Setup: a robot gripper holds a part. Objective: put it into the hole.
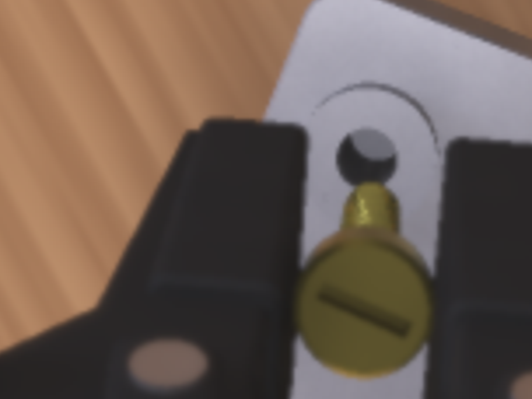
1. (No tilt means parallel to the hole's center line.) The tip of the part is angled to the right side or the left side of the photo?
It is angled to the left side.
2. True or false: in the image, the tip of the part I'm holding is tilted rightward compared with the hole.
False
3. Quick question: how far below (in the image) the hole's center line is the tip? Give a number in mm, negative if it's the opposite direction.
3
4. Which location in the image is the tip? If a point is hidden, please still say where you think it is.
[372, 210]
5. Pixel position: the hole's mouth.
[366, 159]
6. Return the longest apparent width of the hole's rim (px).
62 px
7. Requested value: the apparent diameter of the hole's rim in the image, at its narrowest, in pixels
61 px
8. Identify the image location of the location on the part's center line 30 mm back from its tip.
[365, 291]
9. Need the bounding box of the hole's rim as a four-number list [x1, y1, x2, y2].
[335, 128, 397, 190]
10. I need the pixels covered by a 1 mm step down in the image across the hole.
8.9
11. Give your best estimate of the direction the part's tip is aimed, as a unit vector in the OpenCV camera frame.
[0.02, 0.00, 1.00]
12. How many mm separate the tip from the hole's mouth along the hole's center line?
Hard to tell when looking along the axis: probably 9 to 28 mm. A look from the side would help.
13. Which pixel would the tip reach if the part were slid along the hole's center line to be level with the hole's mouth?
[381, 182]
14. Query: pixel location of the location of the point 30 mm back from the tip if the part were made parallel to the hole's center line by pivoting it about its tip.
[349, 279]
